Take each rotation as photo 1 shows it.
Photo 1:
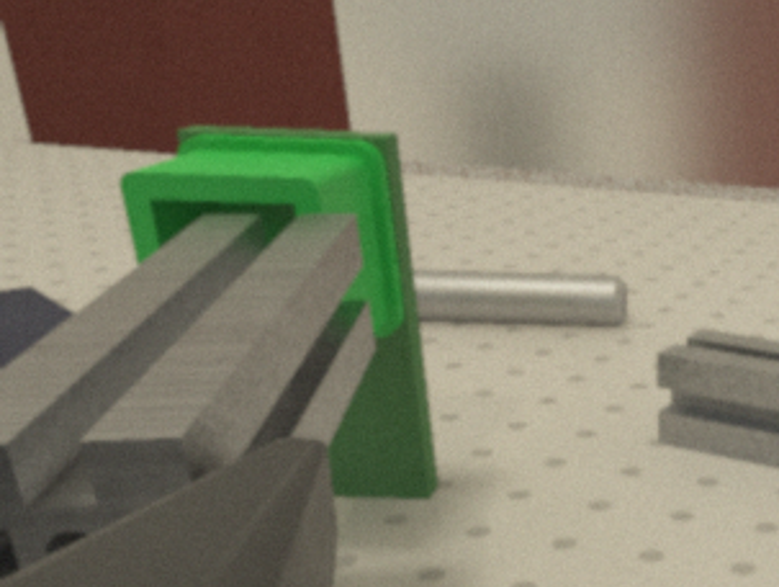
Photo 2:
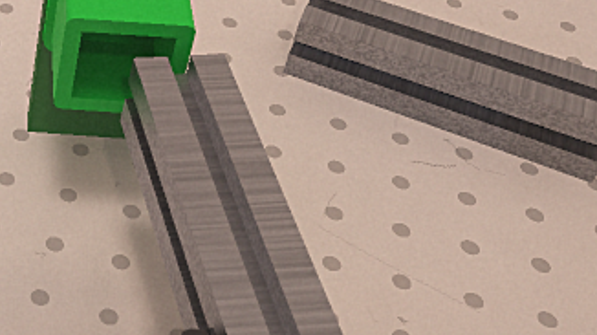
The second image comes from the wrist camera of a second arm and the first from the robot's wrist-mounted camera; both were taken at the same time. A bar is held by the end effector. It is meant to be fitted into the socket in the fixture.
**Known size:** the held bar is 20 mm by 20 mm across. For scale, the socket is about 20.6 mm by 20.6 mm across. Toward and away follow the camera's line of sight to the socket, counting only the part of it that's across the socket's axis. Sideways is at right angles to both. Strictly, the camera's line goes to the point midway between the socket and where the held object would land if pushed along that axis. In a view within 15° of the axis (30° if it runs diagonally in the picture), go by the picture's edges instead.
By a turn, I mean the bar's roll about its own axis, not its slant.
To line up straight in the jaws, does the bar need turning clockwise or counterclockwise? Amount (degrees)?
2° clockwise
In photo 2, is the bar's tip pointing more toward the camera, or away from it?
Away
